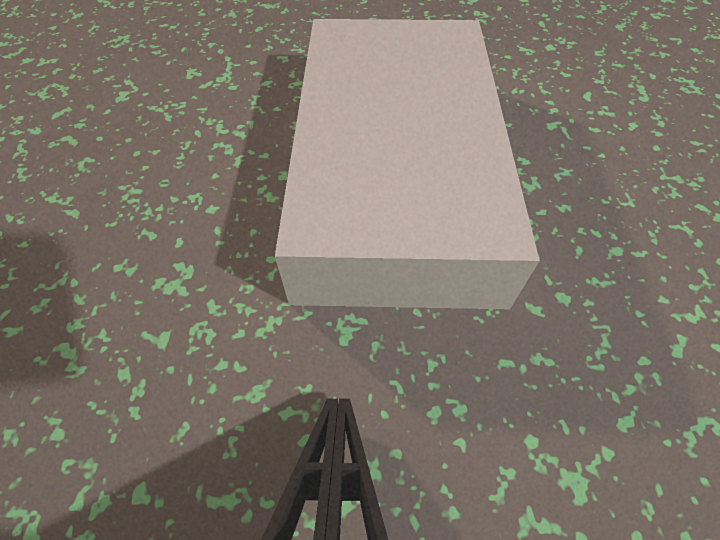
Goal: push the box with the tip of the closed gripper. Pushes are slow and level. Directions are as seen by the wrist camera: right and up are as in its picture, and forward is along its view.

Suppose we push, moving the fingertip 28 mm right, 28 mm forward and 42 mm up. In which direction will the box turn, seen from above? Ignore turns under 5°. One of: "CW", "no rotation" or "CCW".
CCW
